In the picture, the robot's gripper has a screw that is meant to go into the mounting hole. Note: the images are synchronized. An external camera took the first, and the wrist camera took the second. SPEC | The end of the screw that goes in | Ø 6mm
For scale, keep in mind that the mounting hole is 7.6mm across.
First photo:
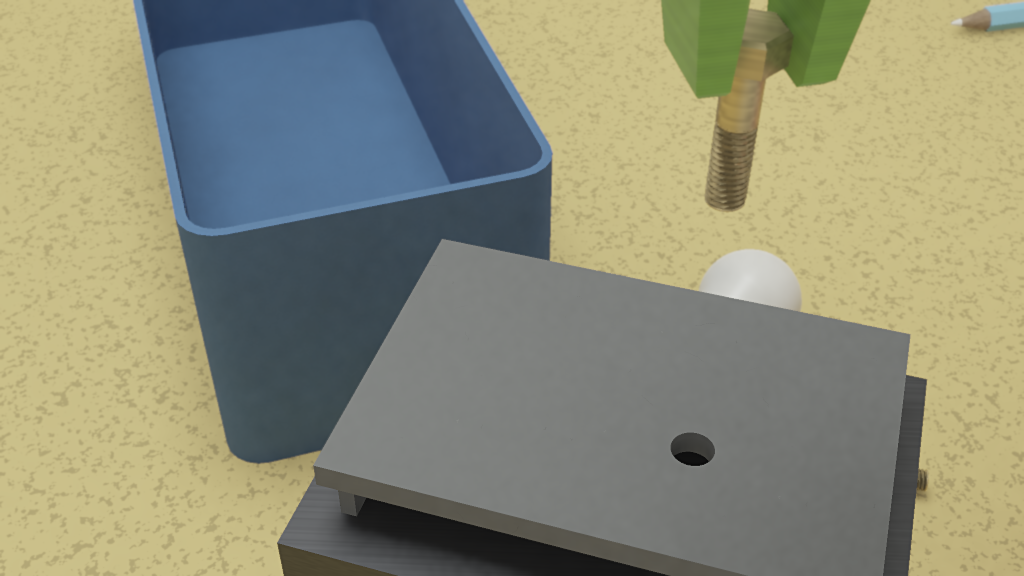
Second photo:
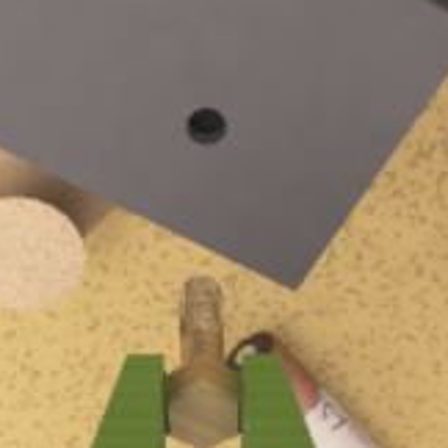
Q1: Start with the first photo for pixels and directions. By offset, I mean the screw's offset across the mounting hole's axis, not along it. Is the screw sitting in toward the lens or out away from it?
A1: in
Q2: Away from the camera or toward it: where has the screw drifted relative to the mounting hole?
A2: Toward it
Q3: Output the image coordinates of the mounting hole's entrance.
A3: (692, 449)
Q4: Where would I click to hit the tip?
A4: (724, 200)
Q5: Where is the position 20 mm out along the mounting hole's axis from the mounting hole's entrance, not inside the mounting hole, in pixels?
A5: (704, 365)
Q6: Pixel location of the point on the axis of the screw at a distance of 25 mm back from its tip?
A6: (748, 44)
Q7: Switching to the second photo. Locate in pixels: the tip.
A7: (201, 291)
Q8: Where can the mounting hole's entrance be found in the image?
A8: (206, 126)
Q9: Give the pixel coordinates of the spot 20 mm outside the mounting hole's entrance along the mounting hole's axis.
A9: (206, 176)
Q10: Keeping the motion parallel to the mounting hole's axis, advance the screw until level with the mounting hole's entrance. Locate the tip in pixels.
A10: (201, 131)
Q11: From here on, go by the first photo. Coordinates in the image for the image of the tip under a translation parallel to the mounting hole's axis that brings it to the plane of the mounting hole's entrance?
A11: (689, 454)
